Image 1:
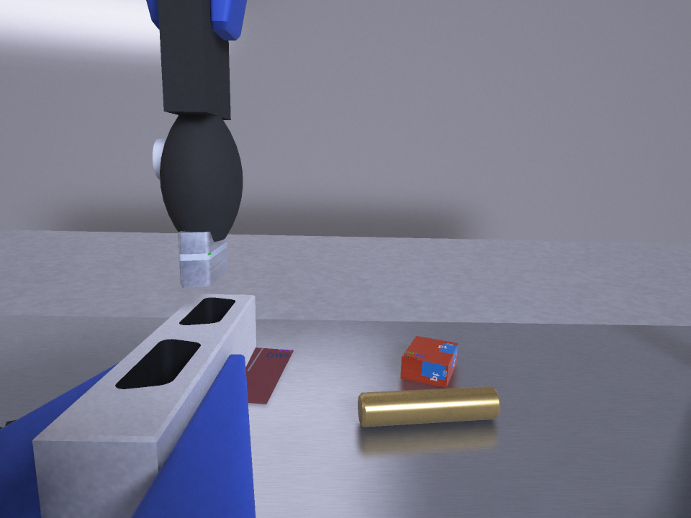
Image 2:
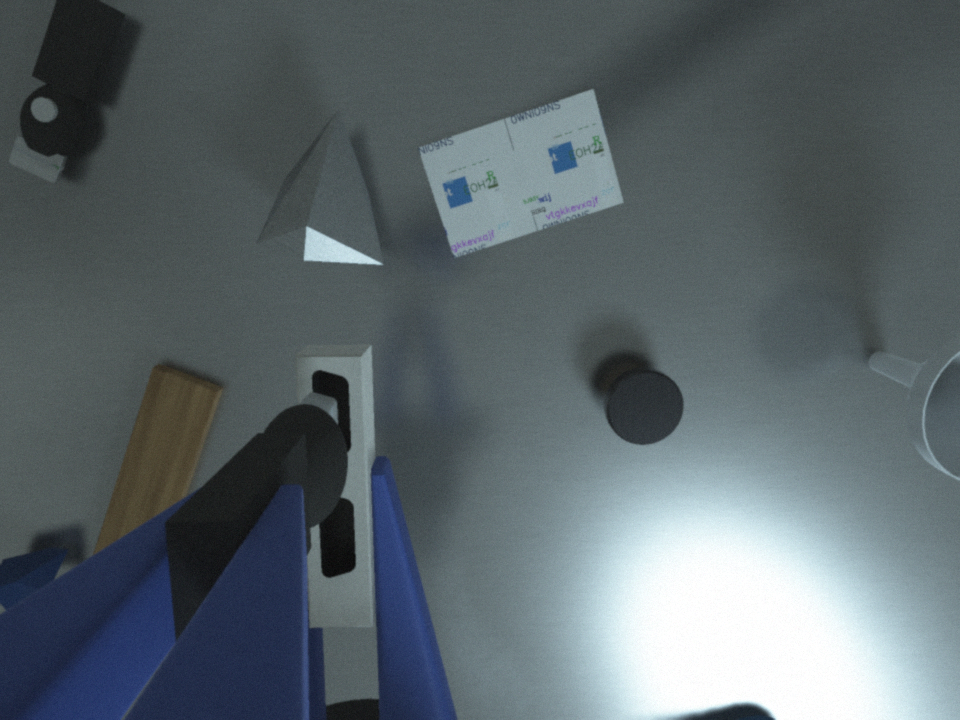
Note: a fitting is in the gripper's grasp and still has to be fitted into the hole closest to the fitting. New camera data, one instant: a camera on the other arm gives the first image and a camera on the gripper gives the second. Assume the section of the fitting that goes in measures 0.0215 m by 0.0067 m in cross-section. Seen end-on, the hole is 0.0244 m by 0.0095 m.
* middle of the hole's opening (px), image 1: (210, 310)
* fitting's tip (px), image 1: (207, 277)
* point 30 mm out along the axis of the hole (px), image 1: (205, 194)
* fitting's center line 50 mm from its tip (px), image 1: (198, 70)
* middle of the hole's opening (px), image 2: (331, 415)
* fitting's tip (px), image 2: (325, 433)
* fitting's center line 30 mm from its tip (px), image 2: (296, 474)
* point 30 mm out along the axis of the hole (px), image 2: (306, 450)
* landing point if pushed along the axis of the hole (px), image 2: (332, 423)
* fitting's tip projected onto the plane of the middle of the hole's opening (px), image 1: (208, 312)
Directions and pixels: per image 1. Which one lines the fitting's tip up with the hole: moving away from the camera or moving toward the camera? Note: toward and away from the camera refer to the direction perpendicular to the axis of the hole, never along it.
away
